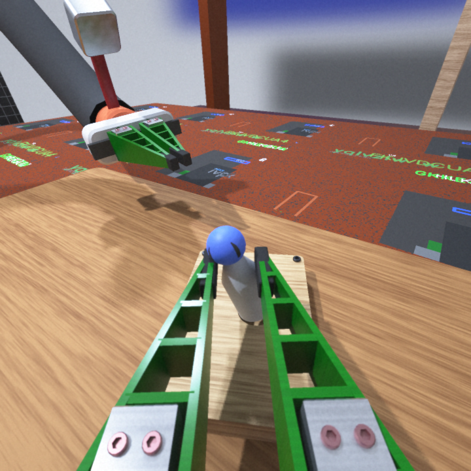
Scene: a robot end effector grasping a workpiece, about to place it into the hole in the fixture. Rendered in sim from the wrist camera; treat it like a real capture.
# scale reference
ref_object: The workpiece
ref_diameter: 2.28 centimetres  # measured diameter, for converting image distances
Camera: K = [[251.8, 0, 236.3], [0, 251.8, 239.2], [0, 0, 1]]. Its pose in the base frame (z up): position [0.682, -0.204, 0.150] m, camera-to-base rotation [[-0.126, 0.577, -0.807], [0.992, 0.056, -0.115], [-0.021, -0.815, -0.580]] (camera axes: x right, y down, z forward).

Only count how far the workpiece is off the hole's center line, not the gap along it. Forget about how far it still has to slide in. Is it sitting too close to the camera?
Yes
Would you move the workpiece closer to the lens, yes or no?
No
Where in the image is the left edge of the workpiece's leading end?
(239, 309)
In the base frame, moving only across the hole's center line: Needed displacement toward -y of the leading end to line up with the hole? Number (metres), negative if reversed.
0.0002
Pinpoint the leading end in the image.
(255, 306)
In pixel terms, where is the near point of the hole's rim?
(254, 325)
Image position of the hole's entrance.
(255, 310)
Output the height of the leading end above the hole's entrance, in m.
0.0060 m
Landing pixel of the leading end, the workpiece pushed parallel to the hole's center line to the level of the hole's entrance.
(255, 312)
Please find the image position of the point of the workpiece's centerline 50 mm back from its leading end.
(226, 246)
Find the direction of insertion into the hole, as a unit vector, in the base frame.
[0.00, 0.00, -1.00]
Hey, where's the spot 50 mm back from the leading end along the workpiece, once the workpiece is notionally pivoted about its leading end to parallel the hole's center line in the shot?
(257, 241)
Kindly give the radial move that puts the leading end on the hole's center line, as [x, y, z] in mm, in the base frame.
[-1.9, -0.2, 0.0]
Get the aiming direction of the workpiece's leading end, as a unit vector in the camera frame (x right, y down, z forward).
[0.34, 0.77, 0.54]
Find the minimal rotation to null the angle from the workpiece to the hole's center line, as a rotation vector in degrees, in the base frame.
[-19, -2, 0]
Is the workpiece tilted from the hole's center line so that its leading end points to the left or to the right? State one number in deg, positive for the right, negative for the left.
19
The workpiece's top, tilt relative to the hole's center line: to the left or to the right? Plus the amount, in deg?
Left, 19°
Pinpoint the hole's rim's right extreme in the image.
(273, 311)
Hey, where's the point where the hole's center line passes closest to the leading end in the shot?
(255, 304)
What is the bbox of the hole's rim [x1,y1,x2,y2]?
[237, 296, 273, 325]
